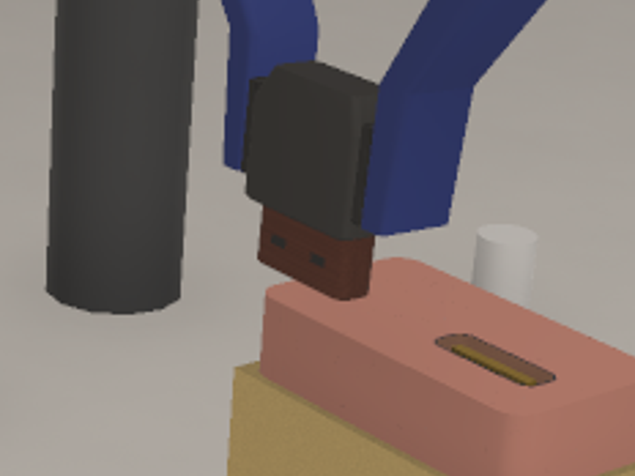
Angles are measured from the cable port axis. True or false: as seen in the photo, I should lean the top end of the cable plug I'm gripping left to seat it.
True
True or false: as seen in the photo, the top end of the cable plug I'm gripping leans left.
False
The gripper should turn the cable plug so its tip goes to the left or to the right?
So the tip goes to the right.
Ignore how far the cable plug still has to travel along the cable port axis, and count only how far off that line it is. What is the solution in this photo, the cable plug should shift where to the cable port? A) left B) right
B
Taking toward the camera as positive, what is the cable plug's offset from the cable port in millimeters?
8.6 mm
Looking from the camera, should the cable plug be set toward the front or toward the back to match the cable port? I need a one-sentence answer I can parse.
It should be set toward the back.
